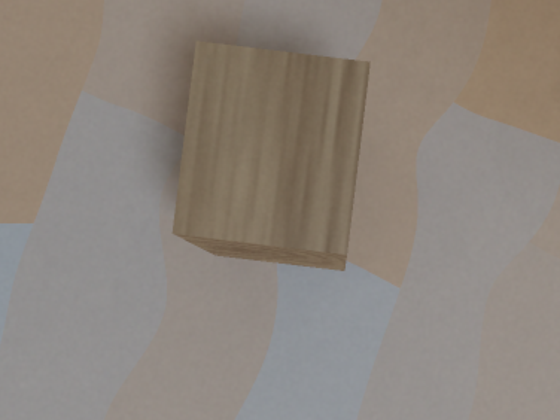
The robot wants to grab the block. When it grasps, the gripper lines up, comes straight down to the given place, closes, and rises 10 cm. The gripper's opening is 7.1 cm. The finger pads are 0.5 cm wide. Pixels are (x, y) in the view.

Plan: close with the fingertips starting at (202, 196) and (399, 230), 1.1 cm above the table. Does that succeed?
Yes.
